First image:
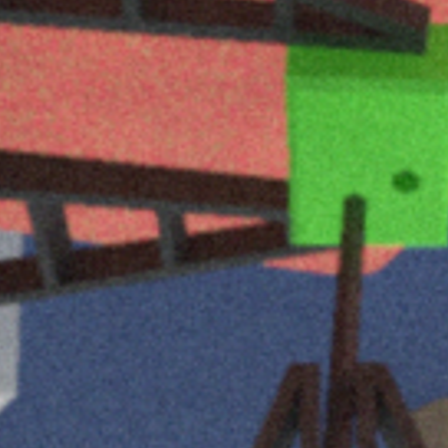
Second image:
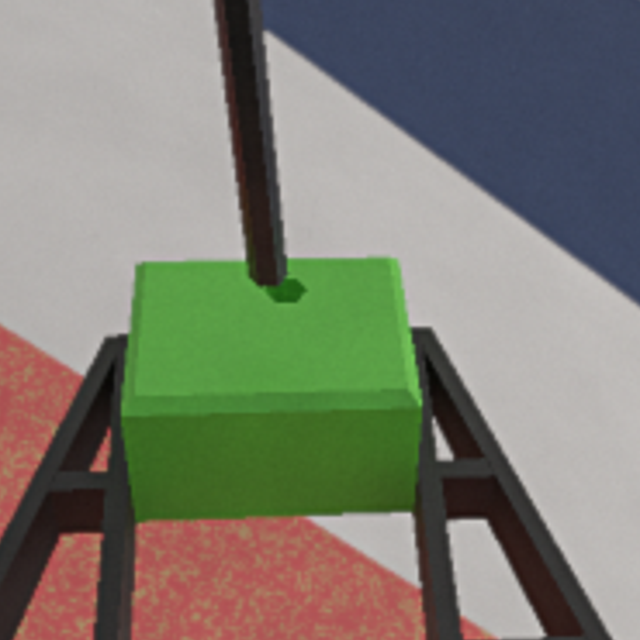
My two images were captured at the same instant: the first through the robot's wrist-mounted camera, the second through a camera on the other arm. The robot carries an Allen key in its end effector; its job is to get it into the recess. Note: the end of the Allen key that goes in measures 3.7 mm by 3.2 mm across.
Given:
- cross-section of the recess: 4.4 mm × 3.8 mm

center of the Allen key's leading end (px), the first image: (354, 203)
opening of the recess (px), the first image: (406, 182)
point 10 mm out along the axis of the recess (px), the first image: (408, 227)
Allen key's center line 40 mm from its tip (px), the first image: (340, 404)
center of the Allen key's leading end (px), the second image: (268, 278)
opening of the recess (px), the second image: (285, 290)
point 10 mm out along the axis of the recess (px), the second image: (284, 208)
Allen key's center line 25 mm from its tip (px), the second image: (240, 32)
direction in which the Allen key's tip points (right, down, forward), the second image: [0.03, 0.69, 0.72]
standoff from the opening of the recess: 7 mm
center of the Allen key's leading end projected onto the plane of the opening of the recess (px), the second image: (270, 336)
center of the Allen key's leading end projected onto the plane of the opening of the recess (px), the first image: (355, 171)

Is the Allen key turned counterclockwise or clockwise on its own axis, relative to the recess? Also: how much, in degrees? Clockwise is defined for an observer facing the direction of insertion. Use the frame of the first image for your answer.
Unclear from this view: probably between 20 degrees clockwise and 9 degrees counterclockwise. I'd look again from closer, or from another side.

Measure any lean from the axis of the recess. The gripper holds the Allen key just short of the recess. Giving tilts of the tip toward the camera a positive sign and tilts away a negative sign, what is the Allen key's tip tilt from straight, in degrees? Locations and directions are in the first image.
-4°

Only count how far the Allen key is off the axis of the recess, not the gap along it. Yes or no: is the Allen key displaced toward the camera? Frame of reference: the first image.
Yes

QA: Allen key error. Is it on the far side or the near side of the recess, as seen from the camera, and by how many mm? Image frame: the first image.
Near side, 2 mm

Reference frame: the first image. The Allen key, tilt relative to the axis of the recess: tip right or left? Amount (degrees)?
right, 2 degrees

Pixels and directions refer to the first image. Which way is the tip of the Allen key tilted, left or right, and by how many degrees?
Right, 2 degrees

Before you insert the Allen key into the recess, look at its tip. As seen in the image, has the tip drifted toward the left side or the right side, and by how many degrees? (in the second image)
The right side, 4 degrees

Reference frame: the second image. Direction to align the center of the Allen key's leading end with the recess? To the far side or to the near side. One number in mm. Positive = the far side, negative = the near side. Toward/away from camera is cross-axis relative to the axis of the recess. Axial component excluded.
+7
